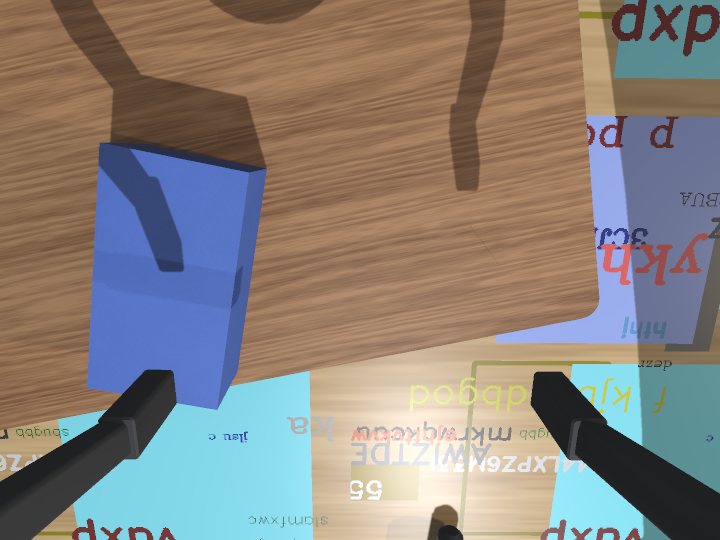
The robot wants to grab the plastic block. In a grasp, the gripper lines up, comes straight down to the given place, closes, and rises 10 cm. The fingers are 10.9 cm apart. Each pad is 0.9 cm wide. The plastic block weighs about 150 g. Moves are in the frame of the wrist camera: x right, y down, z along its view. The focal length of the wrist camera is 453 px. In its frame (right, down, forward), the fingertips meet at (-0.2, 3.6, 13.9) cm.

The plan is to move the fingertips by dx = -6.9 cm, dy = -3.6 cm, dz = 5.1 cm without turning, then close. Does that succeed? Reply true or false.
true

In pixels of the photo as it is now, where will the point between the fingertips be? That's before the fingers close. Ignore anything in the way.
(191, 270)

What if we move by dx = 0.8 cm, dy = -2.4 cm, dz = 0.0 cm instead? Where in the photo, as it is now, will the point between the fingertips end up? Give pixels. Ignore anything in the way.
(380, 310)

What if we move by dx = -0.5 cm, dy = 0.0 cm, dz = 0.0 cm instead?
(337, 388)

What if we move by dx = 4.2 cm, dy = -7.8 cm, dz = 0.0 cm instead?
(492, 131)

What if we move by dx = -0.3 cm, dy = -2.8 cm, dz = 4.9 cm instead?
(349, 288)
